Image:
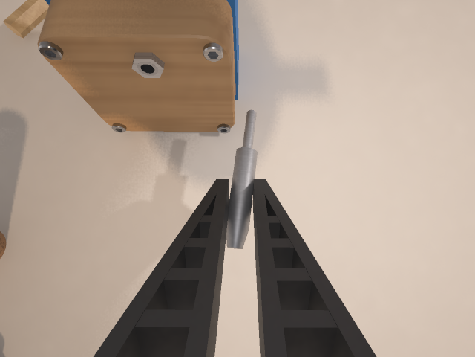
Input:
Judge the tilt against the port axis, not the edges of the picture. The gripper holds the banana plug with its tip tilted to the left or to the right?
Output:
The tip is tilted to the right.
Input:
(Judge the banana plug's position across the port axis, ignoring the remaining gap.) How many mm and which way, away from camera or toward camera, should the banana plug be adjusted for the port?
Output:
15.8 mm toward the camera.
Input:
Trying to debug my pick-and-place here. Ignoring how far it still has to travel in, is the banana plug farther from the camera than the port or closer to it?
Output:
Farther
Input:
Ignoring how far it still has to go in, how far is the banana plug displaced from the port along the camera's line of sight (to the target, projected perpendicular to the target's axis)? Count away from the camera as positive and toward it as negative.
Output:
+15.8 mm
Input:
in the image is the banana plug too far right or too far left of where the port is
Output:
too far right
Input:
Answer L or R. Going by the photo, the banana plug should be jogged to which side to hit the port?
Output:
L
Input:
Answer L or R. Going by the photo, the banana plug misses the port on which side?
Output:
R
